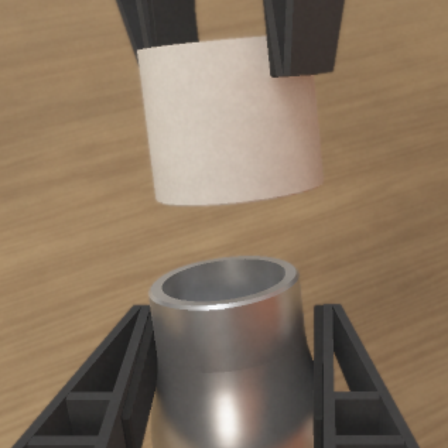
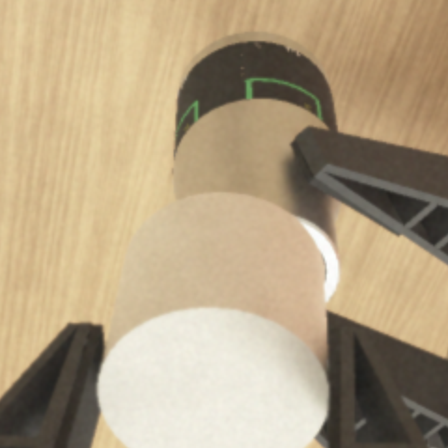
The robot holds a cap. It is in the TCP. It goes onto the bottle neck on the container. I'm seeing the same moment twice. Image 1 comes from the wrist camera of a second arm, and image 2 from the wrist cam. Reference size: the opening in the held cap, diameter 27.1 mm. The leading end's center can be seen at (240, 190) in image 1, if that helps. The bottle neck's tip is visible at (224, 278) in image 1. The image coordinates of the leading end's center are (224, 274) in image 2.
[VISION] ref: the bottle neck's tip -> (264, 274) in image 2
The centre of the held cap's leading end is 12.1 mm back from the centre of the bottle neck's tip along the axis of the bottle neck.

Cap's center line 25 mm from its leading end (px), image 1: (225, 48)
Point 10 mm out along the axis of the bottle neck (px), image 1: (217, 221)
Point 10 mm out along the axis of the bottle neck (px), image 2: (266, 316)
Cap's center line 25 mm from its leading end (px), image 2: (214, 392)
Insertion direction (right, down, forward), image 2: [-0.07, -0.59, 0.80]
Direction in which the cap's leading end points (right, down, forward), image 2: [-0.01, -0.55, 0.84]
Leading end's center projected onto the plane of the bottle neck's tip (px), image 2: (224, 224)
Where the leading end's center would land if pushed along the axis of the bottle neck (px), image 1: (248, 255)

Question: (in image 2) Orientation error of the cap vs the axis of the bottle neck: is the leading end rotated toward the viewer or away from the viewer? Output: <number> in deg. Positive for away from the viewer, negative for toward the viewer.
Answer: +3

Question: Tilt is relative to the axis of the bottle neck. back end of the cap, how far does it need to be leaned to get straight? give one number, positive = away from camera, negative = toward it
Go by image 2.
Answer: +3°

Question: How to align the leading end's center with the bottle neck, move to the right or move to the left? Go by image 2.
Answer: Right

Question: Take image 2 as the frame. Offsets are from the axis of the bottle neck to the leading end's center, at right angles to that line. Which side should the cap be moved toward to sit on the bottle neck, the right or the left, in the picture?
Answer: right

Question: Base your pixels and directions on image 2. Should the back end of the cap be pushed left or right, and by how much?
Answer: Right, 3°

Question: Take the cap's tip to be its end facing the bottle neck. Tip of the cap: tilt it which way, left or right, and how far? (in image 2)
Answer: 3° to the left

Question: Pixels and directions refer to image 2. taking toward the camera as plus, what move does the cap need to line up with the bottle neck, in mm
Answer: -10.7 mm

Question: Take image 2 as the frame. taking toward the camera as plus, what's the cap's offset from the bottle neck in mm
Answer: +10.7 mm
